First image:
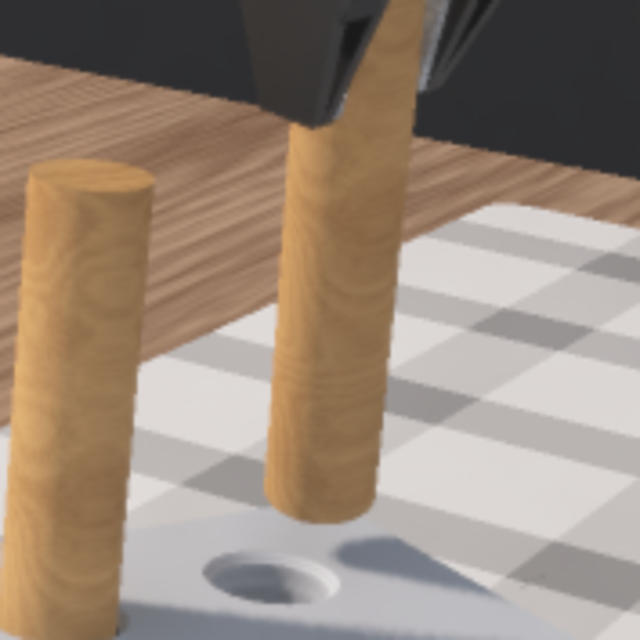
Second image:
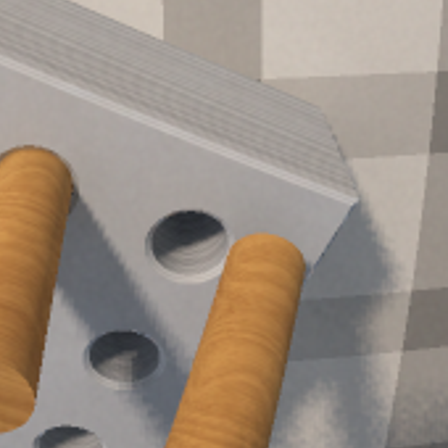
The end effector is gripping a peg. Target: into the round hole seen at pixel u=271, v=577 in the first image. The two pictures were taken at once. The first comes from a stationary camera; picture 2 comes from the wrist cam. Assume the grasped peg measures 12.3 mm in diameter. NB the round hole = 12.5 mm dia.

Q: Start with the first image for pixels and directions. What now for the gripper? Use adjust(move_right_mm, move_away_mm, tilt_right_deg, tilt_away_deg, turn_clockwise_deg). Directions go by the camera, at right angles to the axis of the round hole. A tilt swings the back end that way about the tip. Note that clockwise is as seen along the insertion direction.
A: adjust(-4.2, -10.7, 1, 17, 0)
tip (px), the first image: x=319, y=490
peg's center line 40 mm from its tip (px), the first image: x=347, y=178
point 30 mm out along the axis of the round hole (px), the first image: x=298, y=310
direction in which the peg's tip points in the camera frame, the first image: [-0.02, 0.83, 0.56]
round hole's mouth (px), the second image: x=190, y=247
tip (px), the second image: x=266, y=264
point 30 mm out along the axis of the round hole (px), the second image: x=198, y=373
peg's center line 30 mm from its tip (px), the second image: x=226, y=413
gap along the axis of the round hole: 6.5 mm
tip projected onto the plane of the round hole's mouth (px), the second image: x=261, y=240
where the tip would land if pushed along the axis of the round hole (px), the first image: x=313, y=545
